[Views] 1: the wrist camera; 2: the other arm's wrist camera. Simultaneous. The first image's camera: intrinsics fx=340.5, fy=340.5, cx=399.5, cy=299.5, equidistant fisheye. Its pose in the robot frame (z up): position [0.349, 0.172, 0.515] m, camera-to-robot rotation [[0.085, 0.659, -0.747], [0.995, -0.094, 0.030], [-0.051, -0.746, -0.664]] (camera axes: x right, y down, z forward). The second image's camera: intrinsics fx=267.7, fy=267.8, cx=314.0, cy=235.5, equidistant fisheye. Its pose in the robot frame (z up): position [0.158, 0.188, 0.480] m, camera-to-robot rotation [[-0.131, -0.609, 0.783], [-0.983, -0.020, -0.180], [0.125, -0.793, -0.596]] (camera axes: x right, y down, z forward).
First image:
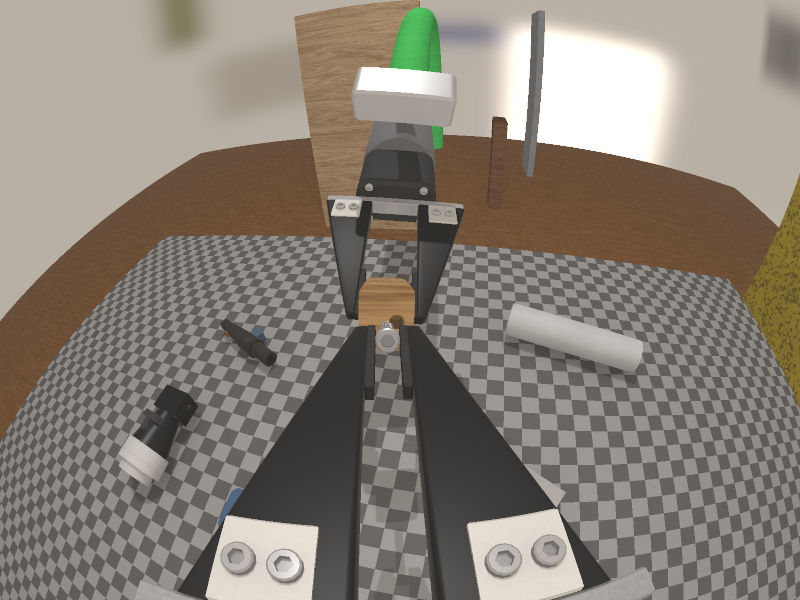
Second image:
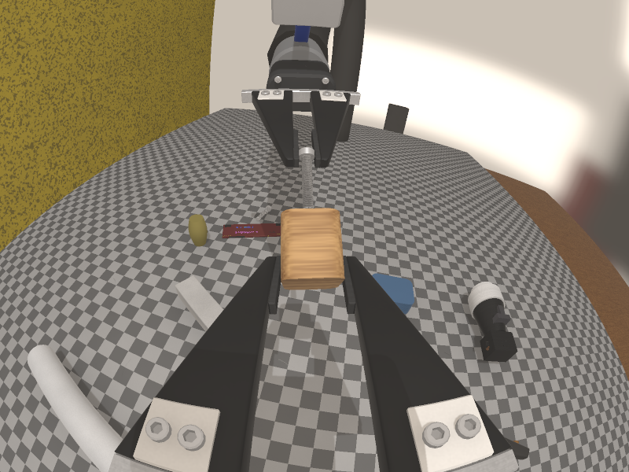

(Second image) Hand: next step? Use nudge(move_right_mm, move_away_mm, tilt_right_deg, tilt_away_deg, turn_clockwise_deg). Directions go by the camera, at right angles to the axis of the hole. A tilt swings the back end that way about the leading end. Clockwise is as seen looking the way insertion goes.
nudge(-4.0, -0.7, 0, 5, 0)
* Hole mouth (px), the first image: (396, 322)
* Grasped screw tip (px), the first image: (387, 327)
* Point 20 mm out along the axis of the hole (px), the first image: (398, 334)
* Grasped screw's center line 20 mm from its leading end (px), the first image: (387, 335)
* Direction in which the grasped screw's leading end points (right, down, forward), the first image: [-0.04, -0.05, 1.00]
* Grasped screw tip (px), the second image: (308, 209)
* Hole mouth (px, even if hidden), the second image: (299, 224)
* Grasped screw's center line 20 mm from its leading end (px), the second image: (306, 169)
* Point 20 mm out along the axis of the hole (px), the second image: (298, 184)
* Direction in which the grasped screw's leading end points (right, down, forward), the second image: [0.03, 0.97, -0.24]
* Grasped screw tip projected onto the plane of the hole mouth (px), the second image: (308, 225)
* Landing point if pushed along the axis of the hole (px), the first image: (386, 323)
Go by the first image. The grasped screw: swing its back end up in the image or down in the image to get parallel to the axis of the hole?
Down
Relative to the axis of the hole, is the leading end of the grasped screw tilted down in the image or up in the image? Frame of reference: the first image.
Down
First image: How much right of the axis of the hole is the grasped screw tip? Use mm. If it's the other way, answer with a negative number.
-4.1
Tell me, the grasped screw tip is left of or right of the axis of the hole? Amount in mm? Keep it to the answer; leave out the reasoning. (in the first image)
4.1 mm left
